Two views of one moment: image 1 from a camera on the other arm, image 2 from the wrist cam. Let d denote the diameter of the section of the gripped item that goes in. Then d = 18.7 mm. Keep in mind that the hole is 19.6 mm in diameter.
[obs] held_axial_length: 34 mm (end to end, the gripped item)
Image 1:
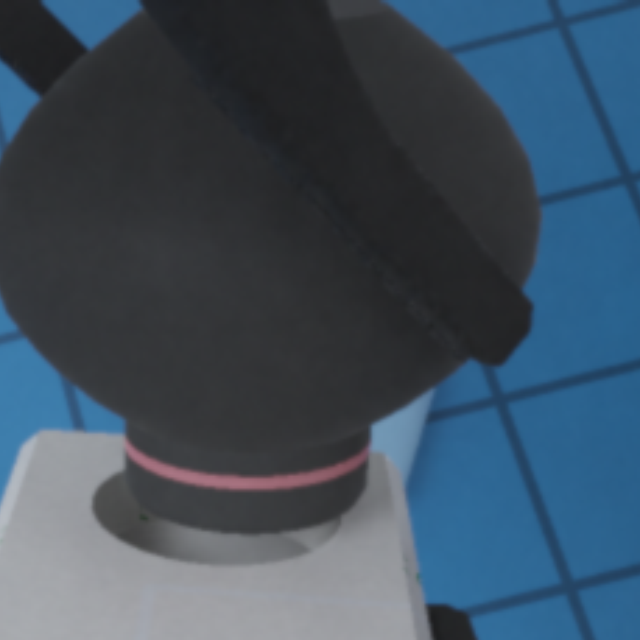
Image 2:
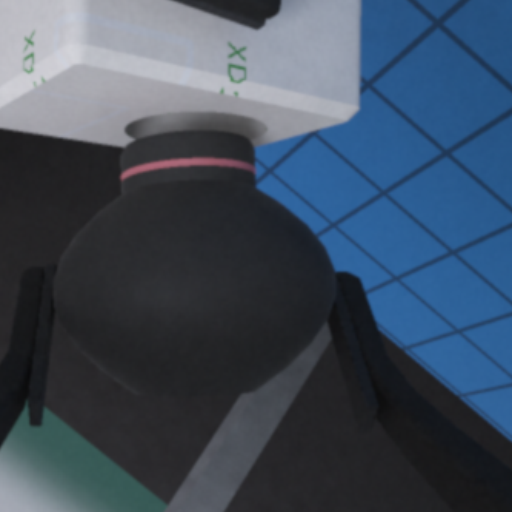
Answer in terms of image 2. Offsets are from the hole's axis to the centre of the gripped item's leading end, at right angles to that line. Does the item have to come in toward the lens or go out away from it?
in
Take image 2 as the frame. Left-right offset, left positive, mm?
1.1 mm
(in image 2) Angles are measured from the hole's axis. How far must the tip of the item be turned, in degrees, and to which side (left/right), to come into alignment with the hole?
3 degrees, right
